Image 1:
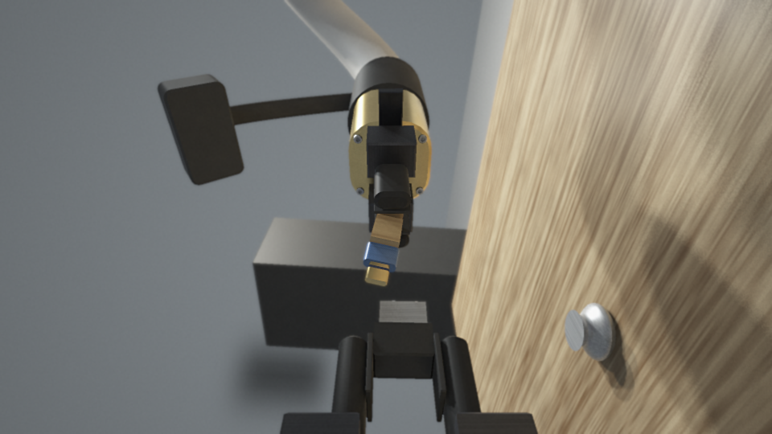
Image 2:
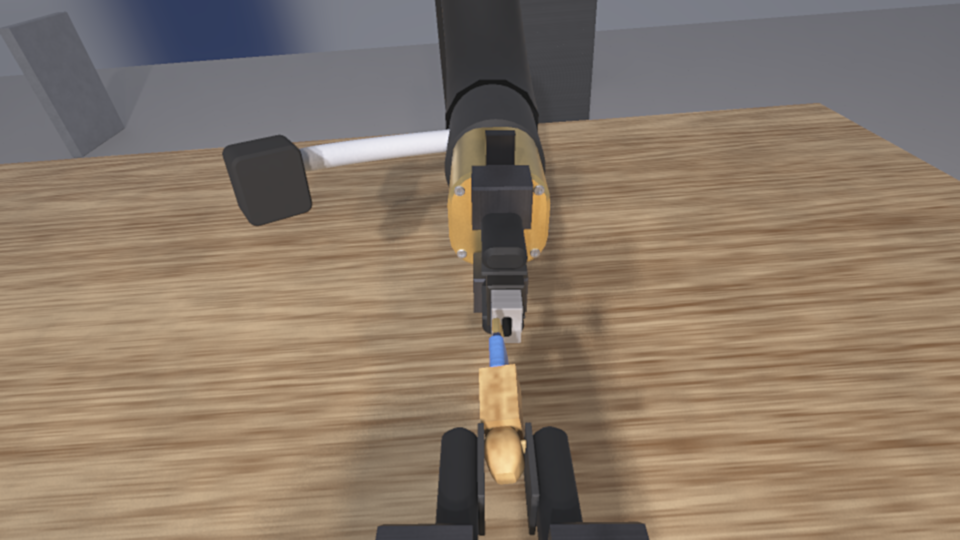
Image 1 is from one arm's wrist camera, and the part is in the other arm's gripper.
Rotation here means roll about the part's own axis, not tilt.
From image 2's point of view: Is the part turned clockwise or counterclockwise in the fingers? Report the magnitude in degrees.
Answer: counterclockwise, 10°
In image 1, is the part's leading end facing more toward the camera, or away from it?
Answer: toward
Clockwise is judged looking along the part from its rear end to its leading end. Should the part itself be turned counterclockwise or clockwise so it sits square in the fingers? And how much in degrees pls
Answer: clockwise, 10°
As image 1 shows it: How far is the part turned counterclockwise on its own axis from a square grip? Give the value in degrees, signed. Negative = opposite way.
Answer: -10
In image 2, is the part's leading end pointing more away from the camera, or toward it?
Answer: away
